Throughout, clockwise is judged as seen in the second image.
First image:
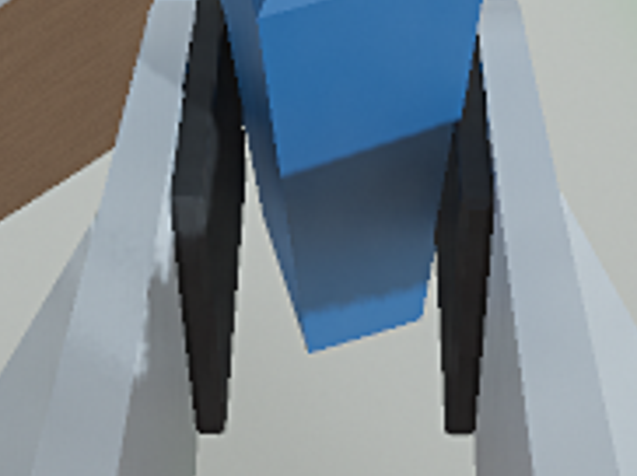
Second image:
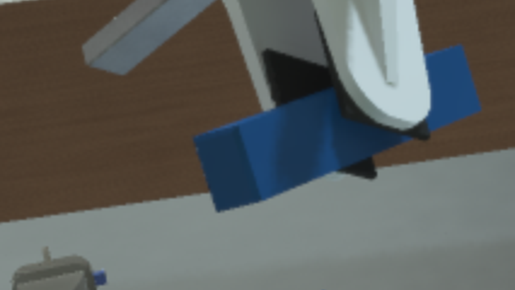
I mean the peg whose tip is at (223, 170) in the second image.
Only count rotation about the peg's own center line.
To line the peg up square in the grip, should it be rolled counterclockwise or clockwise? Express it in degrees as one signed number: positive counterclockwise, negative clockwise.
18
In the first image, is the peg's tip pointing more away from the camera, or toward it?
Away
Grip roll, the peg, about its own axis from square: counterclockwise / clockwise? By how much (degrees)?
Clockwise, 18 deg
